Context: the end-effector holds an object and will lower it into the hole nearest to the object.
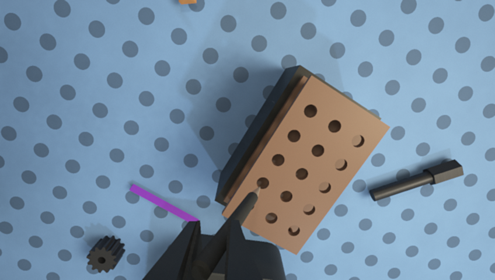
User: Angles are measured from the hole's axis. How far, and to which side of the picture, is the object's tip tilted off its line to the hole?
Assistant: 12° to the right
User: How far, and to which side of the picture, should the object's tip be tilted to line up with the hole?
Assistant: 12° to the left
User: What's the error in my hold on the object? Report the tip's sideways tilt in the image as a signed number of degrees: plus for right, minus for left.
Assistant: 12°
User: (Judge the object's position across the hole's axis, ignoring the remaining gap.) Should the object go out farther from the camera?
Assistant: Yes
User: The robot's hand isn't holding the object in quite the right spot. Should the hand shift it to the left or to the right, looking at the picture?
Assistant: It should shift it to the right.
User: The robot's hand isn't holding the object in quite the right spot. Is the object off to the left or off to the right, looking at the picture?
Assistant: It's off to the left.
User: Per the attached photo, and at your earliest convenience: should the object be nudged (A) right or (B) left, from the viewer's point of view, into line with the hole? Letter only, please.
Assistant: A
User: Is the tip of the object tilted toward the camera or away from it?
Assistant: away
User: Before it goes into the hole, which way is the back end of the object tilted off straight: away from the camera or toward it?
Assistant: The back end is tilted 11° toward the camera.
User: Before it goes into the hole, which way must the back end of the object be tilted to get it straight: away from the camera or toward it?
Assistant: The back end must be tilted 11° away from the camera.
